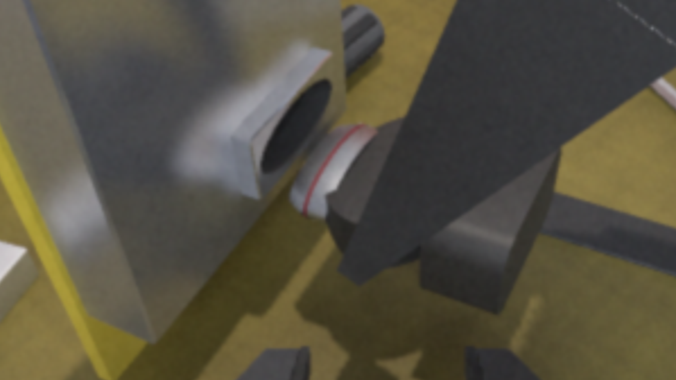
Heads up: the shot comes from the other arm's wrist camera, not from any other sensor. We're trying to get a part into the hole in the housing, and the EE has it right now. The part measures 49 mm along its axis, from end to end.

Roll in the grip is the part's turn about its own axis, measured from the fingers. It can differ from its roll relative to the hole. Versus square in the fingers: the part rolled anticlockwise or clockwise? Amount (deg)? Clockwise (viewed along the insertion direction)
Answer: 0 degrees
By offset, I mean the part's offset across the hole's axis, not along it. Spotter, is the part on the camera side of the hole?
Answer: No
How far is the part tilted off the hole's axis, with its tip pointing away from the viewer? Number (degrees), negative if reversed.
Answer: 0
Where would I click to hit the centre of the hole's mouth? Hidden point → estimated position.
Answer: [298, 124]
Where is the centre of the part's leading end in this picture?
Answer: [319, 163]
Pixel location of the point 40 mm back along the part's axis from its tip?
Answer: [489, 217]
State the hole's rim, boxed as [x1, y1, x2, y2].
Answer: [260, 78, 331, 174]
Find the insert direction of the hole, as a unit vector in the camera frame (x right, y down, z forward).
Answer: [-0.89, -0.30, 0.34]
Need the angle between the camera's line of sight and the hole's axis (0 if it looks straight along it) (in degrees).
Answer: 64 degrees
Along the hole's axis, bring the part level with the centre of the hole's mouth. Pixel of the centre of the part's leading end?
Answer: [302, 158]
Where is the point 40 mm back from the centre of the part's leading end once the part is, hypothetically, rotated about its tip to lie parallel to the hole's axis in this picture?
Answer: [489, 217]
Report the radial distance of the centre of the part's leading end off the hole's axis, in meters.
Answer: 0.010 m
